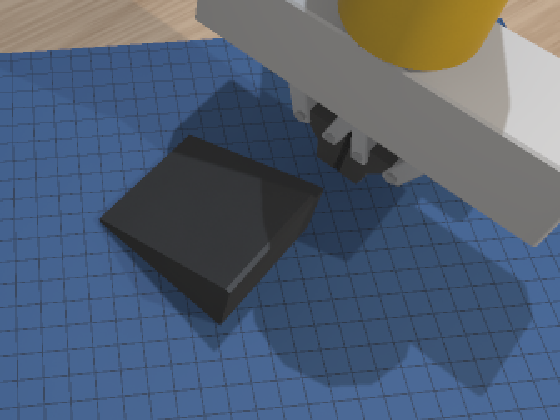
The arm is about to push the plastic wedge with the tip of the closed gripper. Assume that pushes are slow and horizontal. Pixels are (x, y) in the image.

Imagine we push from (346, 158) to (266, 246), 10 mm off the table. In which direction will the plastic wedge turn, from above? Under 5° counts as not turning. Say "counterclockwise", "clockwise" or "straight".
clockwise
